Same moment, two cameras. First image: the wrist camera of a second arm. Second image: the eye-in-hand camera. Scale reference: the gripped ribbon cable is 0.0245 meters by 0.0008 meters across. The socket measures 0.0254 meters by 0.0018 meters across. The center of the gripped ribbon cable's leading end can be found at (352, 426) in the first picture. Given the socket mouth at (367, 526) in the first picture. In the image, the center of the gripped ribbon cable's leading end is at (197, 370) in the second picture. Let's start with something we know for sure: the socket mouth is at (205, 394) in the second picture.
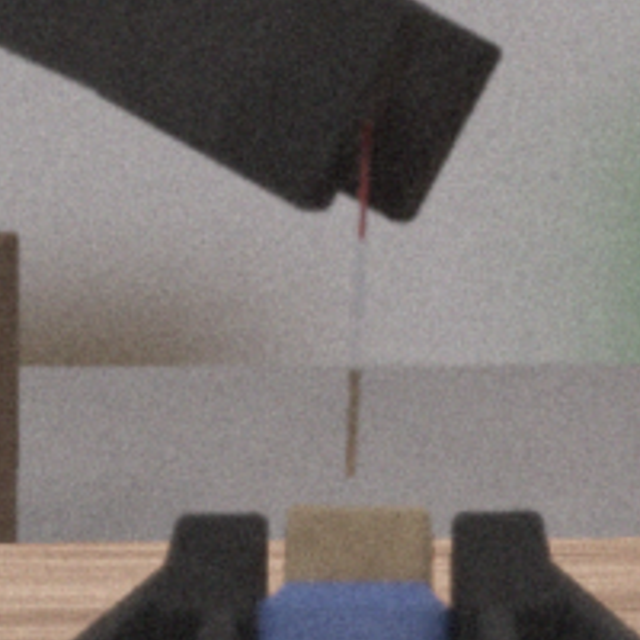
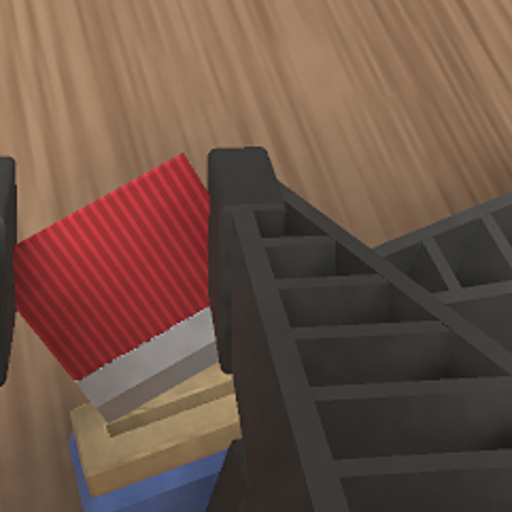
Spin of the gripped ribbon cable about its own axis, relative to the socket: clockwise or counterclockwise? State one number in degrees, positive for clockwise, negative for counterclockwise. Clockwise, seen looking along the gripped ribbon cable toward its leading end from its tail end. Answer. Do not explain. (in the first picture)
-3
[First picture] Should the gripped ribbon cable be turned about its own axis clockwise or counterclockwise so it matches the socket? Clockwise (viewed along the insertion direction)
clockwise
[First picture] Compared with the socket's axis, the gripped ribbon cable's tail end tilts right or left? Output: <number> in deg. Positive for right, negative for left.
0
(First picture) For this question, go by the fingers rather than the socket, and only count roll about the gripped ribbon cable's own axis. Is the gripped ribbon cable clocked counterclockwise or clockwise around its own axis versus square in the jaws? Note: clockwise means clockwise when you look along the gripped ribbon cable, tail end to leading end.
counterclockwise
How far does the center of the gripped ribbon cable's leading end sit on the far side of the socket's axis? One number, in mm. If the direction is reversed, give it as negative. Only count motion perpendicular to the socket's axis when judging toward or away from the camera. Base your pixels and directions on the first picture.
0
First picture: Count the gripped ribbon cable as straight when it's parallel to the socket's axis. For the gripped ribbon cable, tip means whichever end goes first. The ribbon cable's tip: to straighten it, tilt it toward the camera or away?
Away, by 12°.
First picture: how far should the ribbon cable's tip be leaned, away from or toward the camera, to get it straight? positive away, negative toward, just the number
+12°
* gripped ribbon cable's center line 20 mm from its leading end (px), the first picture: (364, 187)
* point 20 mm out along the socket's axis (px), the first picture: (378, 261)
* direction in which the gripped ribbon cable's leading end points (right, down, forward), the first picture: [0.02, 0.85, -0.52]
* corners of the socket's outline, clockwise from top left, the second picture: (105, 424), (298, 354), (302, 366), (108, 436)
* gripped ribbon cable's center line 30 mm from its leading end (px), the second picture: (100, 233)
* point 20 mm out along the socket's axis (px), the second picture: (179, 296)
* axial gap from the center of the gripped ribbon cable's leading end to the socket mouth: 7 mm
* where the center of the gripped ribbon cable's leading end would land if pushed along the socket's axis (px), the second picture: (206, 405)
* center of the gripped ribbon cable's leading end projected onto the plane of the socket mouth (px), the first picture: (348, 526)
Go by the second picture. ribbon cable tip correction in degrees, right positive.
-12
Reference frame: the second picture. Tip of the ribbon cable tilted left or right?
Right
